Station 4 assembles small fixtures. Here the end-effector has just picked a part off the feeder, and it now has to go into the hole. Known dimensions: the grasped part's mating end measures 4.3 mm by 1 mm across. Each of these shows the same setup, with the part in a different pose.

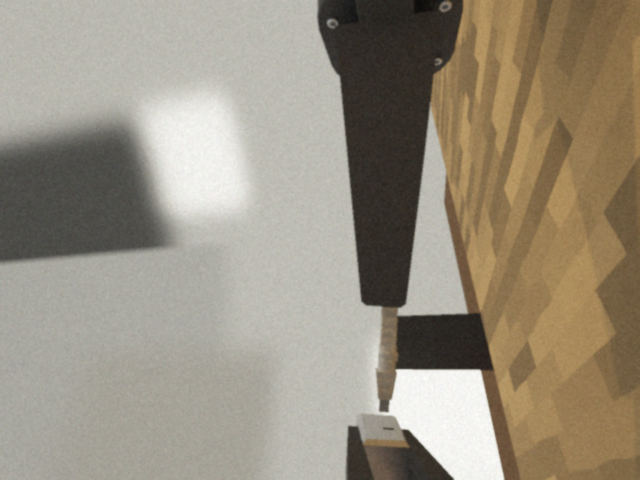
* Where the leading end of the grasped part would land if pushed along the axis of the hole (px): (383, 428)
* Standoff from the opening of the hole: 6.8 mm

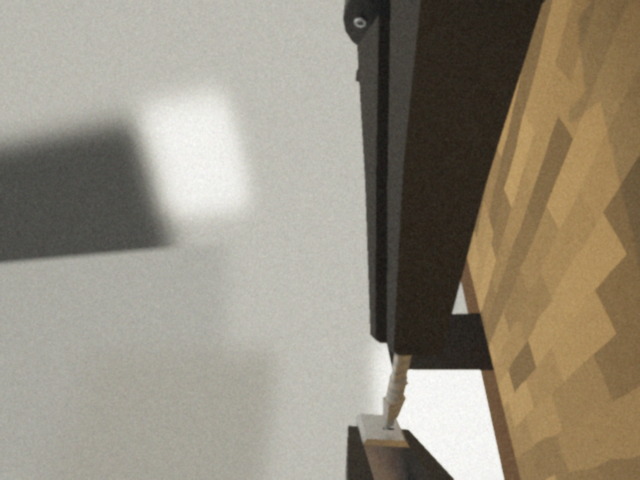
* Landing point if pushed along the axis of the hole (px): (388, 431)
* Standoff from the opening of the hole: 2.0 mm

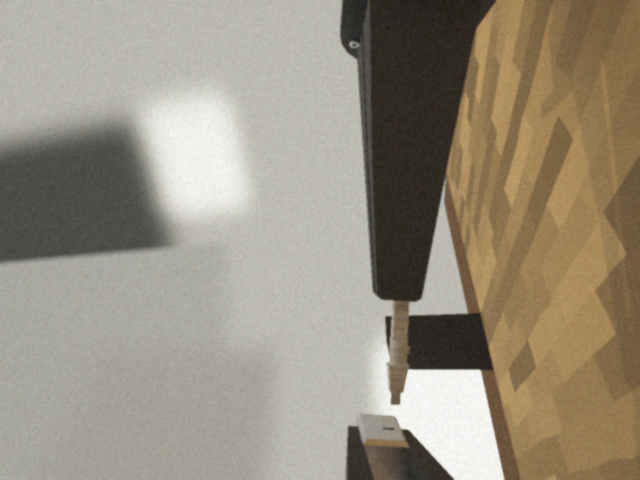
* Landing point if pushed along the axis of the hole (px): (393, 429)
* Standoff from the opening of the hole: 10.0 mm

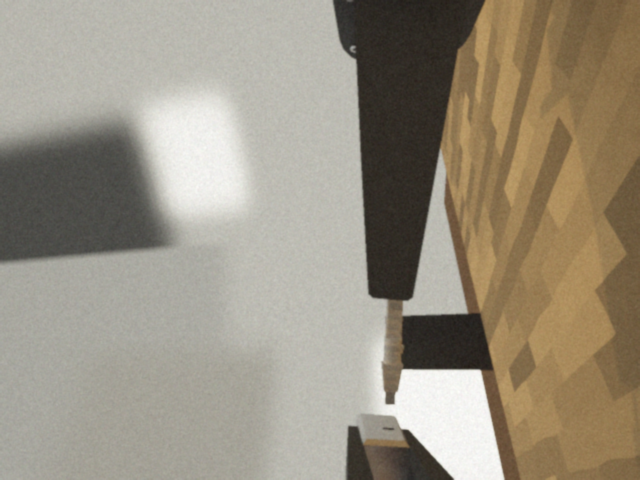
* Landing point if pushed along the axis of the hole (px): (388, 428)
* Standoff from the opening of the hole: 10.1 mm

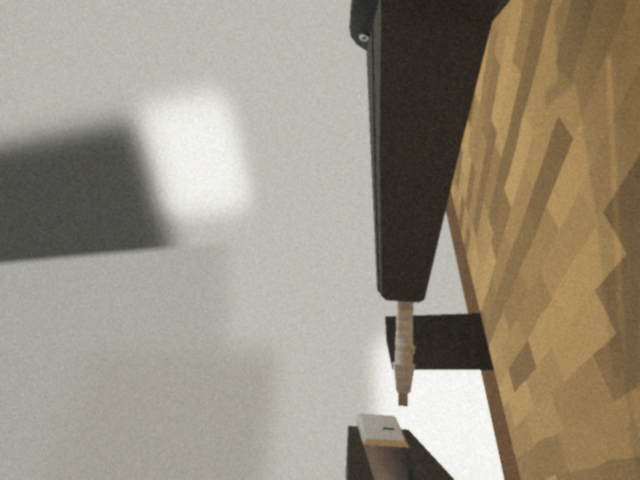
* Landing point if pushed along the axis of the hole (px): (401, 429)
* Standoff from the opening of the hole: 9.6 mm

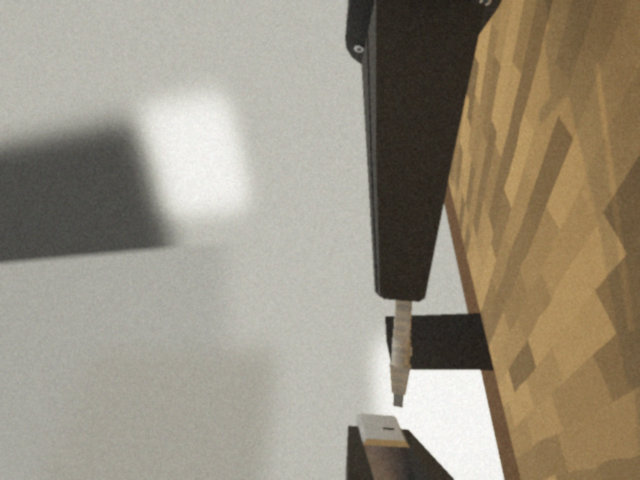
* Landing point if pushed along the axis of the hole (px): (396, 431)
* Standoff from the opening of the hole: 10.2 mm
